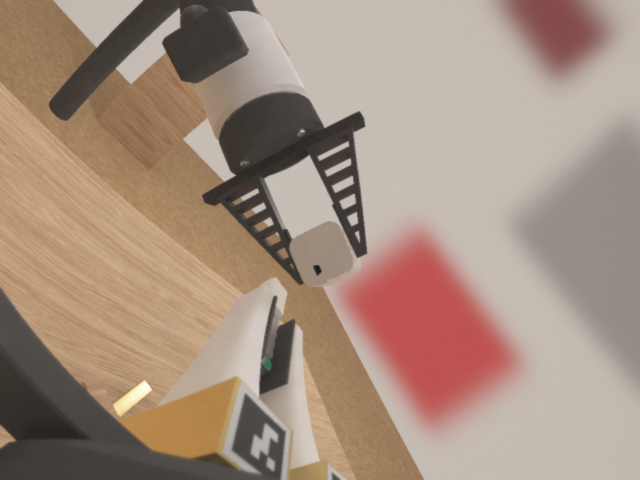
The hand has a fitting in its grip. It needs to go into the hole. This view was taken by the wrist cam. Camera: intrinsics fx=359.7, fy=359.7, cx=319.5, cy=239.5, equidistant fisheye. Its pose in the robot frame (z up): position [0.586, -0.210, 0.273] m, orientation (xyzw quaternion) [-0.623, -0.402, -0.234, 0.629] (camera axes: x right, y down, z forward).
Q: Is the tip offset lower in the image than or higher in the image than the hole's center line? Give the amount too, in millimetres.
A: lower, 5.2 mm
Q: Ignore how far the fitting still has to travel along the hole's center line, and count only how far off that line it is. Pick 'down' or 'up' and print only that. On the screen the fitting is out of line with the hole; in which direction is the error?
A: down
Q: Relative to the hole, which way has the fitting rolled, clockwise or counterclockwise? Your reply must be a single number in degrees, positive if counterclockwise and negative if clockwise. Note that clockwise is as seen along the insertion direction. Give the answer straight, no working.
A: 6
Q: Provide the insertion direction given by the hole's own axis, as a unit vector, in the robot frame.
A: [0.00, 1.00, 0.00]
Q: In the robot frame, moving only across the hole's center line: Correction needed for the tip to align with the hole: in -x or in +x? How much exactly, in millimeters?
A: +x, 3.1 mm
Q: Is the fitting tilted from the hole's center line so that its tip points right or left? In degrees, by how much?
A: left, 10°
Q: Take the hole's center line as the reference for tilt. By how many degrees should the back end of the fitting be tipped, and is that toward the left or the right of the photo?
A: 10°, toward the left.
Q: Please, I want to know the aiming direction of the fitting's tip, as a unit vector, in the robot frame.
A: [-0.49, 0.86, 0.14]
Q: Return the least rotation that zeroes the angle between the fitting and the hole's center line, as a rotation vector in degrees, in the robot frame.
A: [-8, 0, -29]
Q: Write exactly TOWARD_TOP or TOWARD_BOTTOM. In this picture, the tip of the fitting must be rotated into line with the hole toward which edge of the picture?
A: TOWARD_BOTTOM
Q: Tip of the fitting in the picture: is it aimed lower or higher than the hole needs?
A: higher
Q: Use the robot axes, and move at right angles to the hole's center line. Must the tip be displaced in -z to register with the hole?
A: no
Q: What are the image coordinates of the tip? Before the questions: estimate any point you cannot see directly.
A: (275, 279)
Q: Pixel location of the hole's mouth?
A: (317, 269)
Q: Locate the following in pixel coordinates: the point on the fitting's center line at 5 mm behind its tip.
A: (274, 285)
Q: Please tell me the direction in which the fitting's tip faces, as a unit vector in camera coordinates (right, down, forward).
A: [0.01, -0.37, 0.93]
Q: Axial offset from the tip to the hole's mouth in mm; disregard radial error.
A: Unclear when looking along the axis: roughly 20 to 39 mm. A look from the side would settle it.
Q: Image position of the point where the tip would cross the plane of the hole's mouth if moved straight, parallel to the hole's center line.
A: (292, 280)
